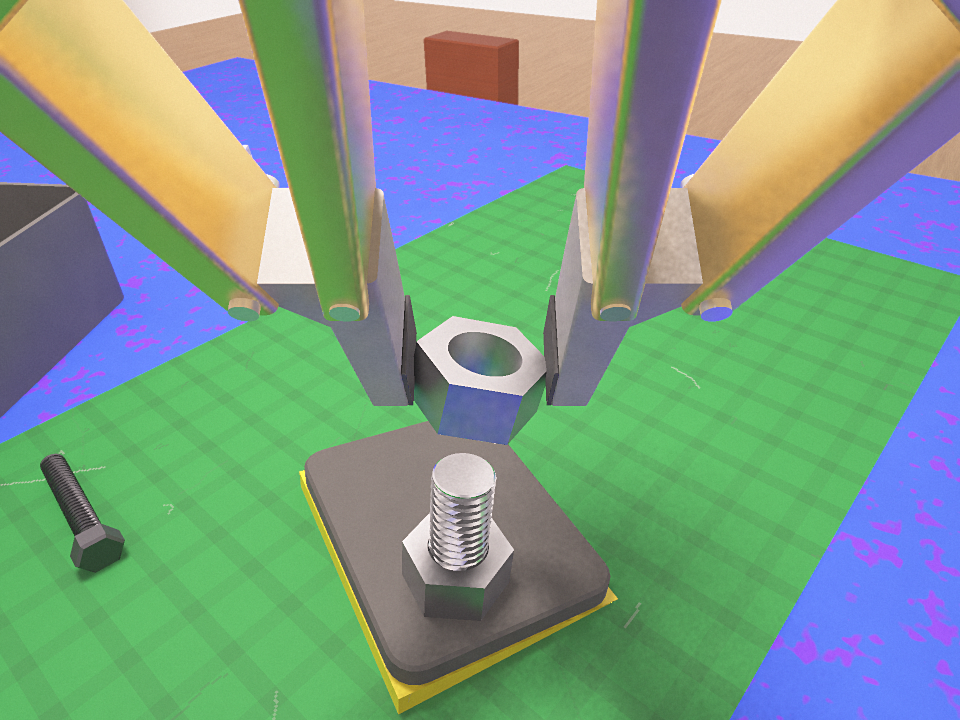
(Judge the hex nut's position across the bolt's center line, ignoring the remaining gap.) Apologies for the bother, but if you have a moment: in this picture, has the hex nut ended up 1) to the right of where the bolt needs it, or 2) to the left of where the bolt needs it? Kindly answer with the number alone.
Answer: 1
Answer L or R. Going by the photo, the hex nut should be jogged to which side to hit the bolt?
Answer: L
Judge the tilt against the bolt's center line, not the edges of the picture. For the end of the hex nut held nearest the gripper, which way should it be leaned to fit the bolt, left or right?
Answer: left
